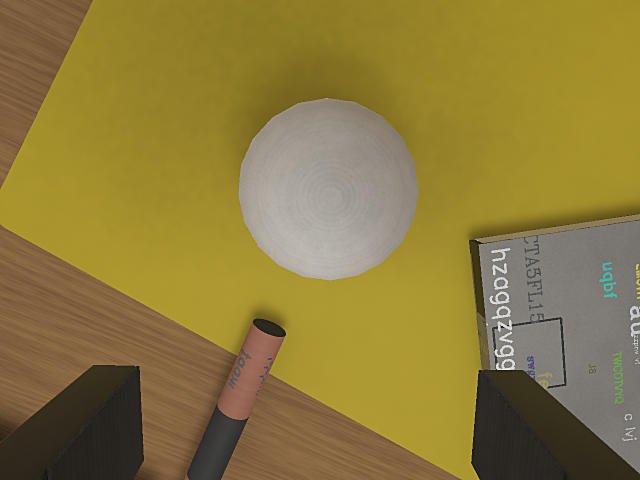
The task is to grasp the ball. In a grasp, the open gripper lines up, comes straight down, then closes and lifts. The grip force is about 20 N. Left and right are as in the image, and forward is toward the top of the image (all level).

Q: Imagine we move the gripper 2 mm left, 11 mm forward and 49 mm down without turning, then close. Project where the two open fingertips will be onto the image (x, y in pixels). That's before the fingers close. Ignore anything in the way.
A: [190, 298] and [418, 302]

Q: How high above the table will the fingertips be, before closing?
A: 63 mm

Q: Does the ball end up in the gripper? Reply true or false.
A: false

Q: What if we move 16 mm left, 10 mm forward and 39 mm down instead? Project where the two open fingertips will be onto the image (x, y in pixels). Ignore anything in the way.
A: [134, 313] and [379, 317]

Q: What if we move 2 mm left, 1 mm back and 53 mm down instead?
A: [193, 330] and [413, 333]

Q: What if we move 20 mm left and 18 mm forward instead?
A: [41, 335] and [385, 340]

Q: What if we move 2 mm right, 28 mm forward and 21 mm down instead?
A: [172, 266] and [458, 271]
